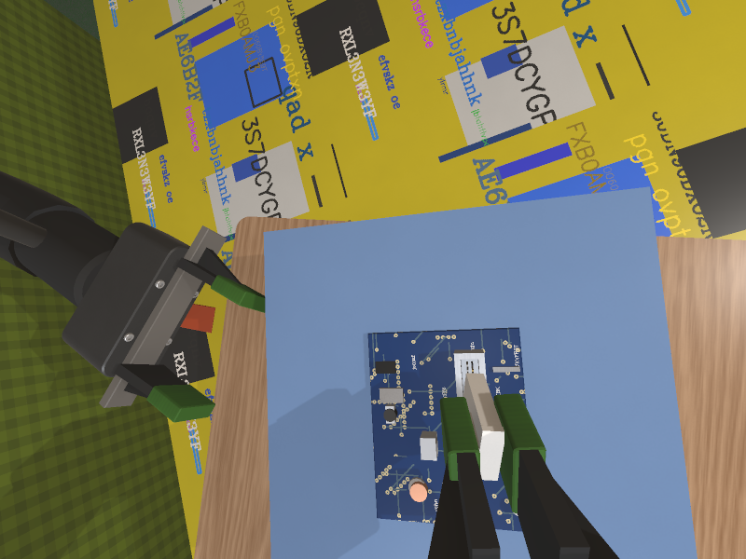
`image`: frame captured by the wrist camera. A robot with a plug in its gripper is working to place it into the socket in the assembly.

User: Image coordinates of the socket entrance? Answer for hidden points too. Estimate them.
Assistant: (471, 383)

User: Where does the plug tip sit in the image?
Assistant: (472, 393)

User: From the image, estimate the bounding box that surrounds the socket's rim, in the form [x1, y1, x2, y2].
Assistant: [460, 359, 482, 409]

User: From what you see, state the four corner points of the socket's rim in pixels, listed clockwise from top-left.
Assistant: (460, 359), (478, 359), (482, 409), (463, 408)

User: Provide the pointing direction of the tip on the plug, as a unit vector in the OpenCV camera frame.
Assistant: [0.06, -0.38, 0.92]

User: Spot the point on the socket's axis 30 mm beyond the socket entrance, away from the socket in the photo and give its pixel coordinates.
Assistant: (472, 402)

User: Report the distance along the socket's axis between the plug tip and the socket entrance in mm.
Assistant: Unclear when looking along the axis: probably 0 to 12 mm. A side view would help.

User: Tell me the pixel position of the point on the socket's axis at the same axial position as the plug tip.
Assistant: (471, 386)

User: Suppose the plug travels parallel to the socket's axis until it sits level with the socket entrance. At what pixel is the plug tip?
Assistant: (471, 389)

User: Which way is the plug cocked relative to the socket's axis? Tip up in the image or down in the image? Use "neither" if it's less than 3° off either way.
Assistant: up

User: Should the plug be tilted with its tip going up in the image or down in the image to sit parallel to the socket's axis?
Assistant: down

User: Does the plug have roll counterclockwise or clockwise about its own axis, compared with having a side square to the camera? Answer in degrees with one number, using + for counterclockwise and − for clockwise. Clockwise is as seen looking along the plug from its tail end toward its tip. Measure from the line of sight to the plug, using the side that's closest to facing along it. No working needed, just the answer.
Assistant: -18

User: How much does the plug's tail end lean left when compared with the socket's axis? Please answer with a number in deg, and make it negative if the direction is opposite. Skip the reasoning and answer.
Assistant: -9

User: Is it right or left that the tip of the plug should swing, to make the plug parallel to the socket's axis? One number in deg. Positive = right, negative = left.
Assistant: +9

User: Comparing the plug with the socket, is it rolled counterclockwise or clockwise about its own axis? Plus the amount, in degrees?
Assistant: 7° clockwise

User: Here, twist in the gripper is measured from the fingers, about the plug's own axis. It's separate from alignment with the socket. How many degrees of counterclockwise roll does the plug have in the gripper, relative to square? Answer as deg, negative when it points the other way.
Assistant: -7

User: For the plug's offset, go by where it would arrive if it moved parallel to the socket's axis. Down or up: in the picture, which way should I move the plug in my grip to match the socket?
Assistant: up

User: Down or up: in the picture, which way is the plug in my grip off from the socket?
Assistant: down
